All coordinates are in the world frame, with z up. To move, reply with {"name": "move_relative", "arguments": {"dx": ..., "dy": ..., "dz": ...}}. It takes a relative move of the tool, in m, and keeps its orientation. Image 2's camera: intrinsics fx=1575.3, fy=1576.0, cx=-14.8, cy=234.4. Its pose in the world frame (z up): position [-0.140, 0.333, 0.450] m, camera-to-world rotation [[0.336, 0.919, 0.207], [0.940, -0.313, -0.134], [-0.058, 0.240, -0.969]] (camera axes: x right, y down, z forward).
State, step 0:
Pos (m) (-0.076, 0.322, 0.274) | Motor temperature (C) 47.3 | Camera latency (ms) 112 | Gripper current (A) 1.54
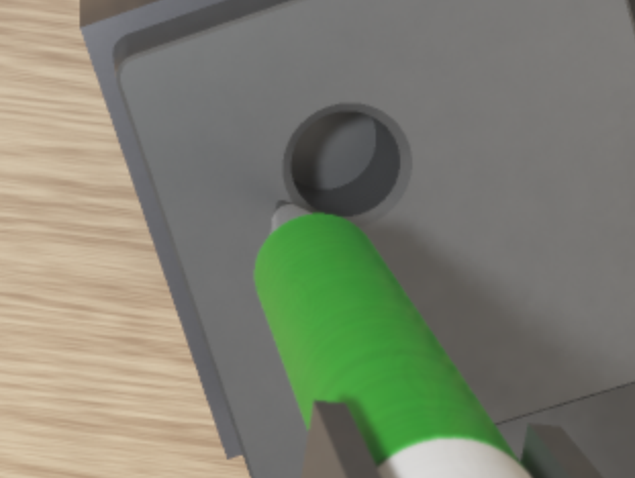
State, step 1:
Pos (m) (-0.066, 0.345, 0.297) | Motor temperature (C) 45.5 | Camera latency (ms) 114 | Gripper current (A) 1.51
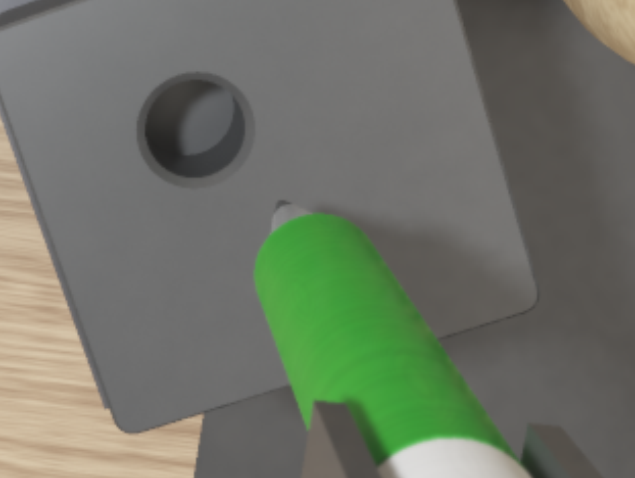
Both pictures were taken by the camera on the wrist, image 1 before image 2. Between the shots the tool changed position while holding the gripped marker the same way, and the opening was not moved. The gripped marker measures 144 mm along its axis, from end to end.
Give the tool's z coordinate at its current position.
0.297 m

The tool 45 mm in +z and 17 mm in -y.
{"name": "move_relative", "arguments": {"dx": 0.000, "dy": -0.017, "dz": 0.045}}

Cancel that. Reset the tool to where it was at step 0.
{"name": "move_relative", "arguments": {"dx": -0.010, "dy": -0.023, "dz": -0.023}}
